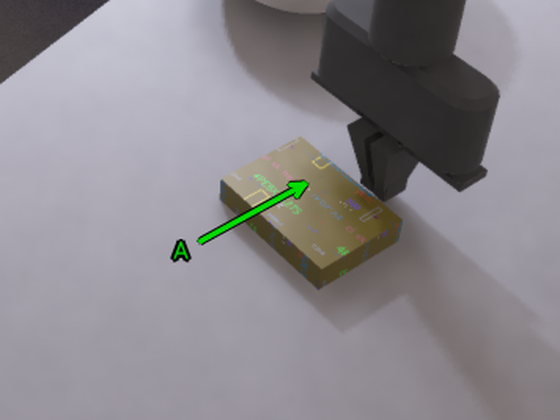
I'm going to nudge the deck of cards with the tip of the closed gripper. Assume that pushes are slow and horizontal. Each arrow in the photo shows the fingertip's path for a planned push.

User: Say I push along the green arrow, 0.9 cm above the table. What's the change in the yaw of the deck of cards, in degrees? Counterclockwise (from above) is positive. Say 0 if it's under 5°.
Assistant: -31
